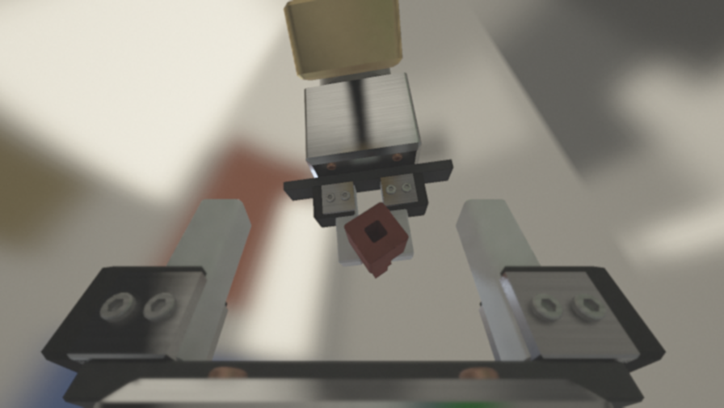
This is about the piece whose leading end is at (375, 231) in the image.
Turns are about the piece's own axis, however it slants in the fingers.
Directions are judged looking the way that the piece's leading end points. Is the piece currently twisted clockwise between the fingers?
Yes

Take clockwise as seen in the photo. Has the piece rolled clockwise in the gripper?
No

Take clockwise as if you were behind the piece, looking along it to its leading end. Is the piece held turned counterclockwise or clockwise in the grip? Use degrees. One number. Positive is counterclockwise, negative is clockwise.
-28.4
